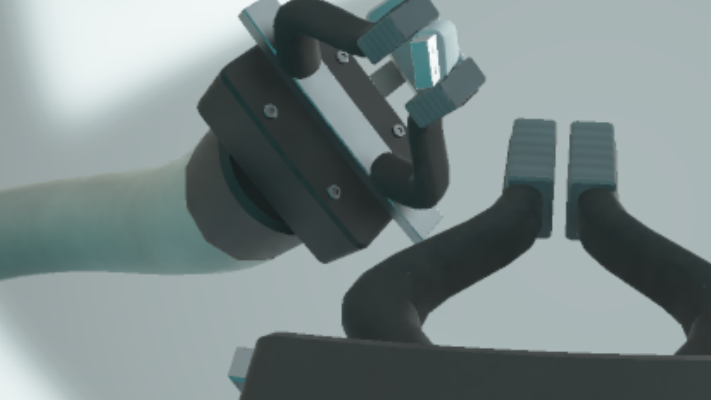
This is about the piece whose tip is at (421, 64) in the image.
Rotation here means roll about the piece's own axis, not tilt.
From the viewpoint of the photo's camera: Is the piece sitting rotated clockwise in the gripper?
Yes

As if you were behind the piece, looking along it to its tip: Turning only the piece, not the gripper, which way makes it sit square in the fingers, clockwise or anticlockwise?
Clockwise

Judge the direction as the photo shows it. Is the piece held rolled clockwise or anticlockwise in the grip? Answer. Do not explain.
Clockwise

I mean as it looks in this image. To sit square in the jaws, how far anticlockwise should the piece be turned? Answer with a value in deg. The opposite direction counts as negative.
30
